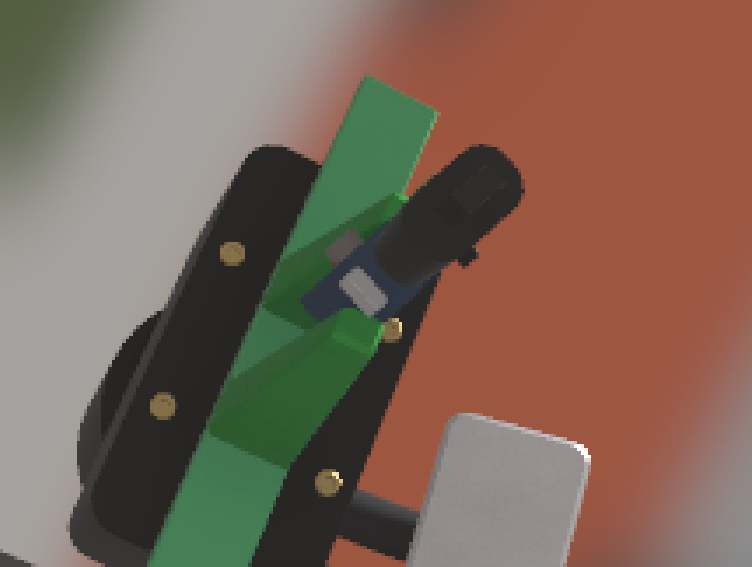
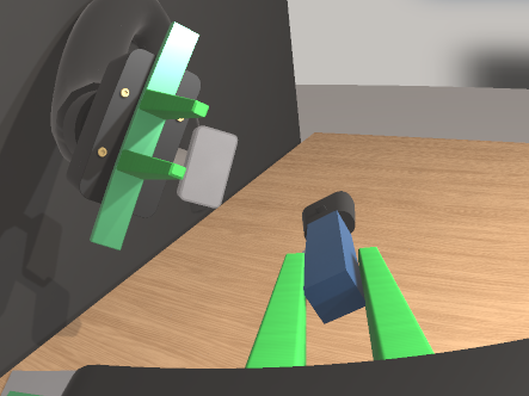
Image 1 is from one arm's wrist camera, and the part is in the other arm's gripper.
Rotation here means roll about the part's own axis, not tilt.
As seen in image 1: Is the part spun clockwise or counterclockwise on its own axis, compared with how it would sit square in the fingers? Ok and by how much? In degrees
Clockwise, 23.7 degrees

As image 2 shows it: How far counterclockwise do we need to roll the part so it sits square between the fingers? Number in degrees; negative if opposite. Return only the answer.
-23.7

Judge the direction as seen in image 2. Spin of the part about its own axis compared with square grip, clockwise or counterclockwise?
Counterclockwise

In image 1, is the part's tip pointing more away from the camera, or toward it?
Toward

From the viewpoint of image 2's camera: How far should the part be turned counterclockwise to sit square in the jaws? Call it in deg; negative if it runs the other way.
-23.7
